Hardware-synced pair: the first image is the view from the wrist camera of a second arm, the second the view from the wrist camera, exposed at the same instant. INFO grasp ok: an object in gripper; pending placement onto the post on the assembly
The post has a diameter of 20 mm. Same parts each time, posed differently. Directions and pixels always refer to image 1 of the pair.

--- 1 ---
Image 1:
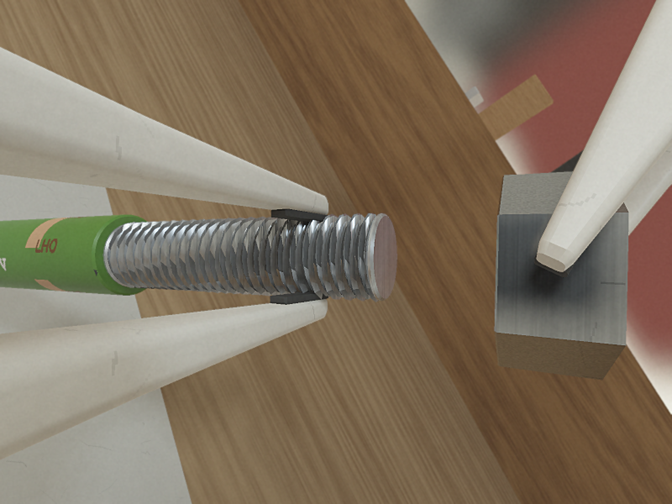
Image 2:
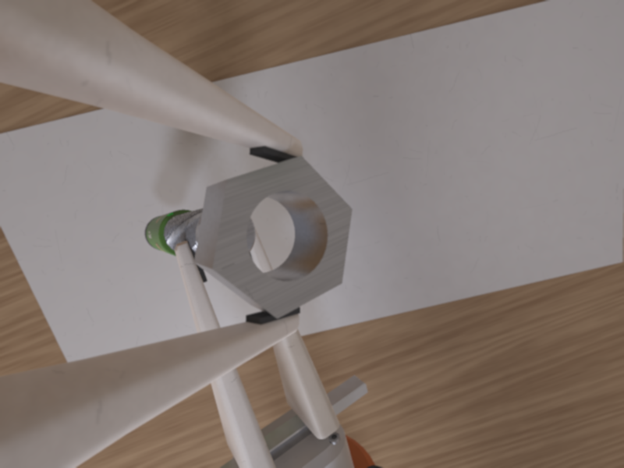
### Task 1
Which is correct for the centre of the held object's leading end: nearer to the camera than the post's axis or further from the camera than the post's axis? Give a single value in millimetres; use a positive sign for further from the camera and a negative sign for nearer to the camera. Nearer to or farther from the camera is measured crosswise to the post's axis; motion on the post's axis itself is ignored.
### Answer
-0.8
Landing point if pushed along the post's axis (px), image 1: [385, 268]
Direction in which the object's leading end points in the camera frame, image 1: [-0.91, -0.02, 0.42]

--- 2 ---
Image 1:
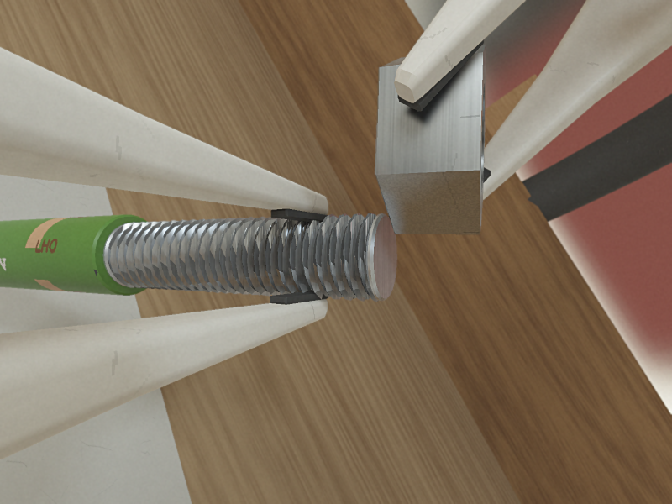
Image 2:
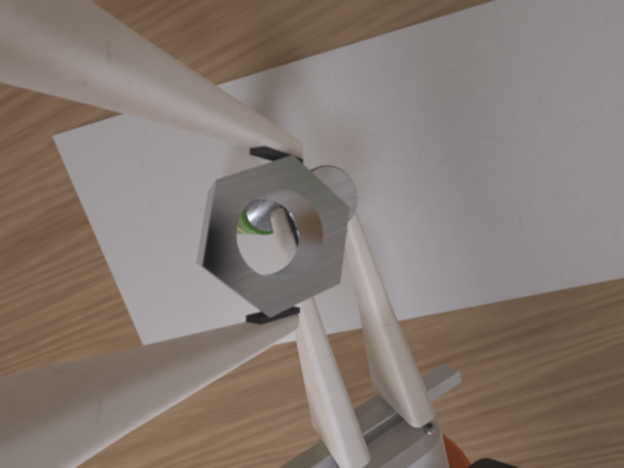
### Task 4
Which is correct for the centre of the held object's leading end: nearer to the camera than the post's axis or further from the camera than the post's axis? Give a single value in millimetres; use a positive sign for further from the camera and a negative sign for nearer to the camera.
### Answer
0.0
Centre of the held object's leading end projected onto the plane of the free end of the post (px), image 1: [382, 147]
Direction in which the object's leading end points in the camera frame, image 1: [-0.93, -0.03, 0.37]

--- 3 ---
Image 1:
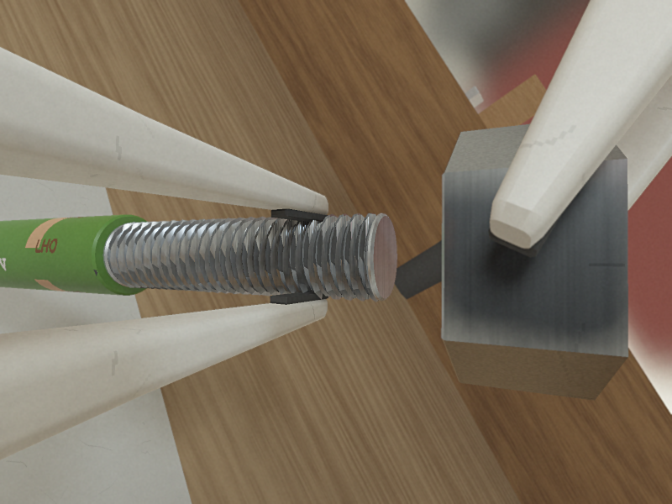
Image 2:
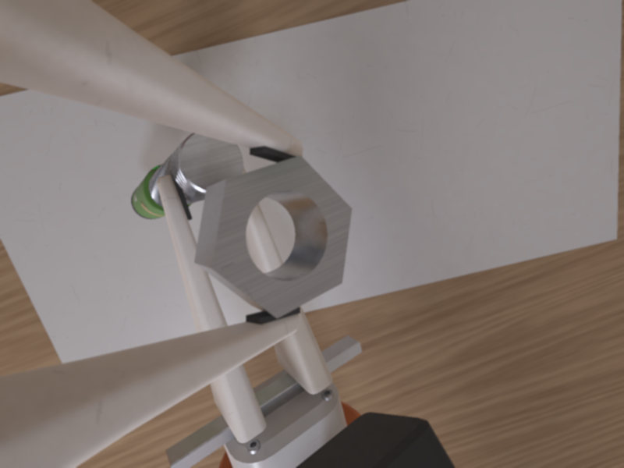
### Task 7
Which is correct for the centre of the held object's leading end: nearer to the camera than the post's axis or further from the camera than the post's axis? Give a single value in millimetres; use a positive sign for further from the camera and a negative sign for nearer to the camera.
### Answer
-23.2
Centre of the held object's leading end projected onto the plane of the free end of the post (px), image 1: [346, 255]
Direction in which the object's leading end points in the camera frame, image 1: [-0.91, 0.00, 0.40]
